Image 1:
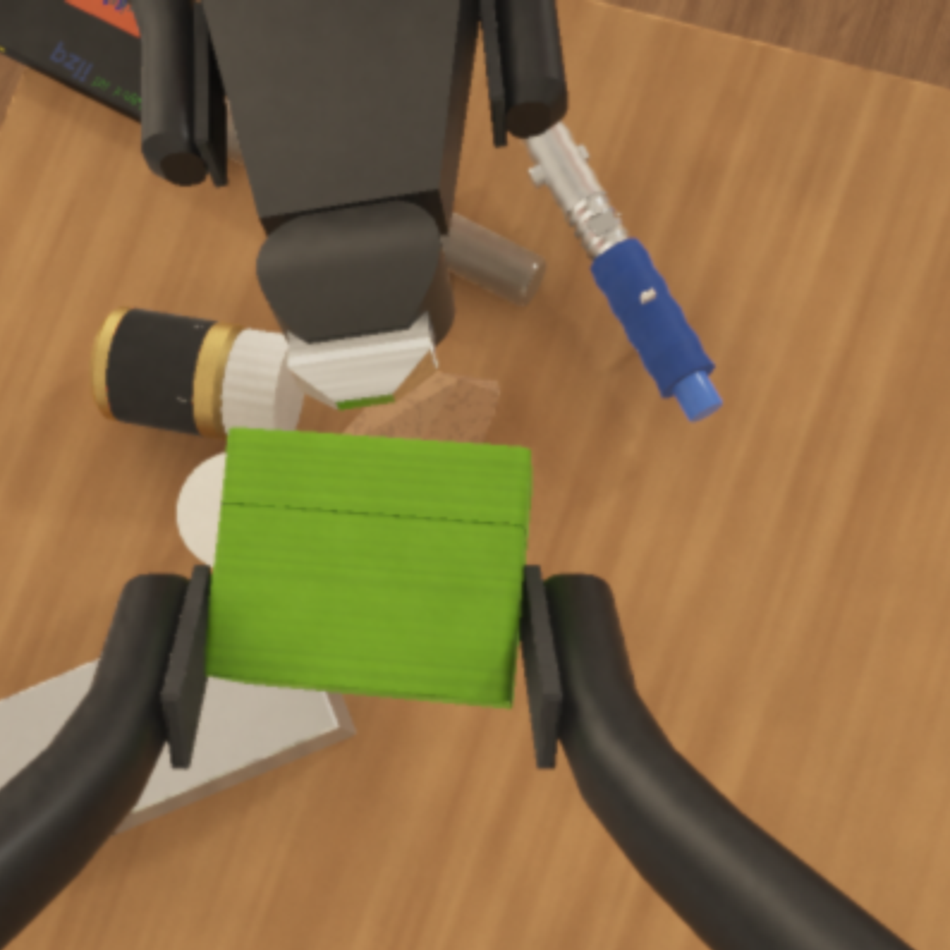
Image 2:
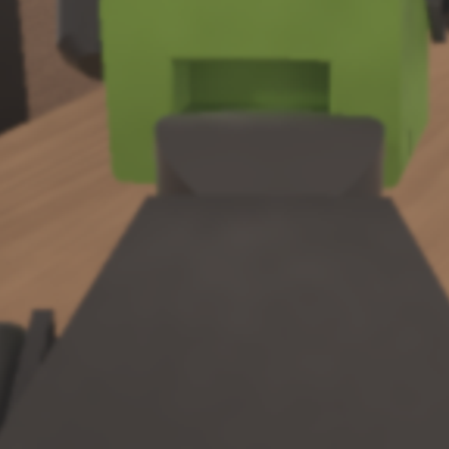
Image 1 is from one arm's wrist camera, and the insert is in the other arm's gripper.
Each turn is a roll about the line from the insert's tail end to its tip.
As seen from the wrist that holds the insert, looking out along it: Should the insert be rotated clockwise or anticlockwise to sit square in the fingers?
Anticlockwise

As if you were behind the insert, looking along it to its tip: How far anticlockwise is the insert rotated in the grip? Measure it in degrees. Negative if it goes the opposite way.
-2
